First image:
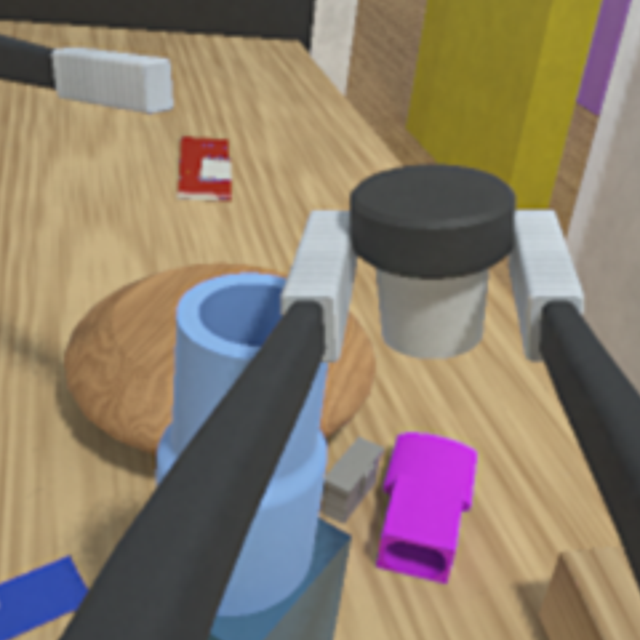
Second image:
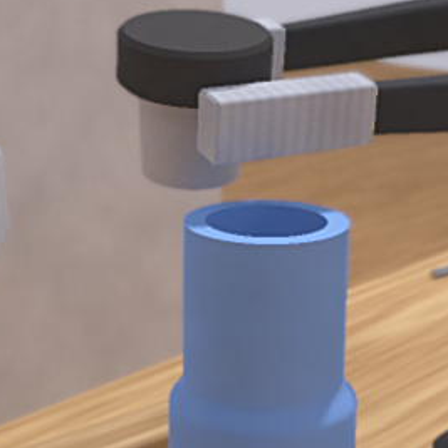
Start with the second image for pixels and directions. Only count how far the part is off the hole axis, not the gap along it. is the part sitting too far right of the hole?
no
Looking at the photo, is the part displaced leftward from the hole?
Yes
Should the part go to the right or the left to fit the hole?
It should go to the right.
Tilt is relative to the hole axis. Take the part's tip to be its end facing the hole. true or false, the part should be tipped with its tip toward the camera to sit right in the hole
true
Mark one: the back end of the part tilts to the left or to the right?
right
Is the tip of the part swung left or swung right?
It's swung left.
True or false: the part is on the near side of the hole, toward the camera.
False
